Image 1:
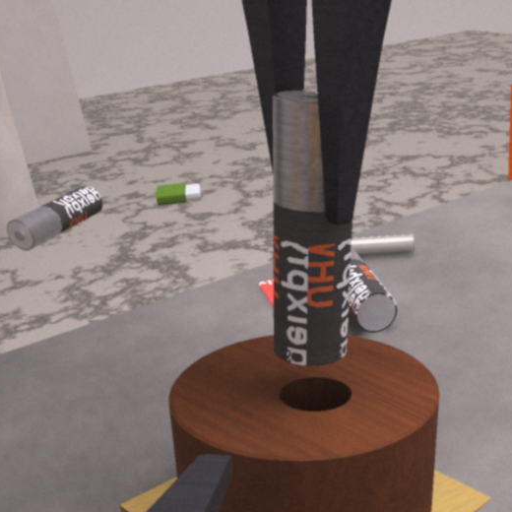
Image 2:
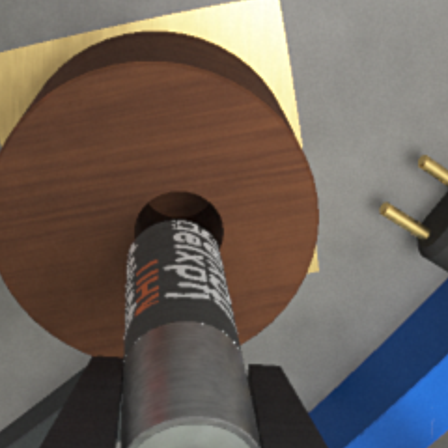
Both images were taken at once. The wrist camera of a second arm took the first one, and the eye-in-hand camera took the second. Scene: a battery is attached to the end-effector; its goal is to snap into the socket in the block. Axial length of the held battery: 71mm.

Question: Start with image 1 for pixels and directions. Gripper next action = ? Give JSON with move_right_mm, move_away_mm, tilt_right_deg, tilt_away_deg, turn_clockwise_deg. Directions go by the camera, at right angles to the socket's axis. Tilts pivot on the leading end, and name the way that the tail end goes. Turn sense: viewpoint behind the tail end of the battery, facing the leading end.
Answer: {"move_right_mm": 1.4, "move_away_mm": -0.4, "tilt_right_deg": -2, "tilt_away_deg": 2, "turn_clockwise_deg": 0}

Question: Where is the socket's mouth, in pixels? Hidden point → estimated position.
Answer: [315, 393]

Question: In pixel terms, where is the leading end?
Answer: [310, 350]

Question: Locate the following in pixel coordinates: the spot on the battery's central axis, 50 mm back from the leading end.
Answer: [314, 177]

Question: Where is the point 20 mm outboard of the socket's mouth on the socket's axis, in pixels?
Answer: [314, 332]

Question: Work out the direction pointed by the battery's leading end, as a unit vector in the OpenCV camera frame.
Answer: [-0.07, 0.89, 0.45]

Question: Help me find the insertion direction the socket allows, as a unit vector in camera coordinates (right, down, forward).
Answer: [-0.03, 0.90, 0.43]

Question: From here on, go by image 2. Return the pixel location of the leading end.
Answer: [174, 263]

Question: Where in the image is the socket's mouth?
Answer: [179, 232]

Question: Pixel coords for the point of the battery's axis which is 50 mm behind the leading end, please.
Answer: [185, 394]

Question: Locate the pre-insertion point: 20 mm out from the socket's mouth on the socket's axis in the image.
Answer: [179, 271]

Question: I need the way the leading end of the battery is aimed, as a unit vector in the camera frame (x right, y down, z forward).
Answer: [0.00, -0.41, 0.91]

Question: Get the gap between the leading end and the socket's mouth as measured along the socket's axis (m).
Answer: 0.0141 m

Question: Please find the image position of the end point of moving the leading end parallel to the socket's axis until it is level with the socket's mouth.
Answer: [174, 236]

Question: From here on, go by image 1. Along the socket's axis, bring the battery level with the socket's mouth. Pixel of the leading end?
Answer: [311, 393]

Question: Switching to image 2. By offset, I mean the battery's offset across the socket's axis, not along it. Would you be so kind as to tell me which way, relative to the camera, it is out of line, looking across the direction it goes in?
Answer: Away from the camera

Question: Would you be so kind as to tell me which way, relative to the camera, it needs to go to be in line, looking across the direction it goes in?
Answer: Toward the camera

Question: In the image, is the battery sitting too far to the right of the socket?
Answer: No

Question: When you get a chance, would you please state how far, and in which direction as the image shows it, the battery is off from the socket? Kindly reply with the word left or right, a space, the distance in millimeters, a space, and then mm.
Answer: left 1.1 mm

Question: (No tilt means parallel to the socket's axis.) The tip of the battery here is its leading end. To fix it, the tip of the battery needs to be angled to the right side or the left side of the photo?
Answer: It needs to be angled to the right side.

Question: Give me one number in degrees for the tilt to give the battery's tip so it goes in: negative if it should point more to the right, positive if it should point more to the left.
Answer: -2°
